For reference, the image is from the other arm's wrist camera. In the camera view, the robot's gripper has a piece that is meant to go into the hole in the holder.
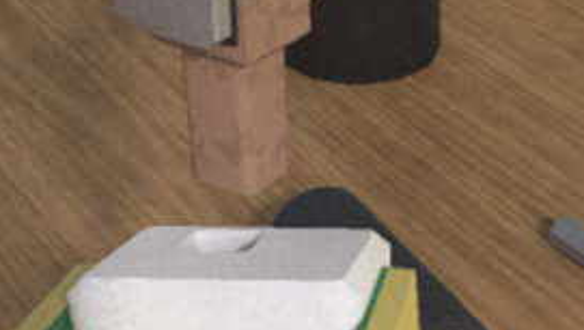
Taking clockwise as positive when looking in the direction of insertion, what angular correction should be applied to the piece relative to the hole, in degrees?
-19.6°
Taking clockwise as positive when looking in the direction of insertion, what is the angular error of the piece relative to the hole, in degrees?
19.6°
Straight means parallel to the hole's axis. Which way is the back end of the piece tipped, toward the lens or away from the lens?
Toward the lens
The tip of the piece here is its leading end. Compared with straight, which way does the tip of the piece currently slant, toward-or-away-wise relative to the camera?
Away from the camera
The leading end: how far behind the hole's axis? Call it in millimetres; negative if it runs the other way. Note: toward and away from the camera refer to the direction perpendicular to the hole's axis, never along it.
-4
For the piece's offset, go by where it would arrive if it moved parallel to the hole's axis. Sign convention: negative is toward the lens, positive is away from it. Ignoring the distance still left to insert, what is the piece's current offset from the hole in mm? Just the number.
-4
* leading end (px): (241, 174)
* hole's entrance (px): (220, 240)
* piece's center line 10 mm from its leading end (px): (237, 113)
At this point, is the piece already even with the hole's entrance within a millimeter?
no
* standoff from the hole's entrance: 11 mm
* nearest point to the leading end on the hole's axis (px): (212, 169)
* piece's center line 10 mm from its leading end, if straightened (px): (234, 107)
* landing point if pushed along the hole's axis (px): (248, 246)
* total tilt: 15.5°
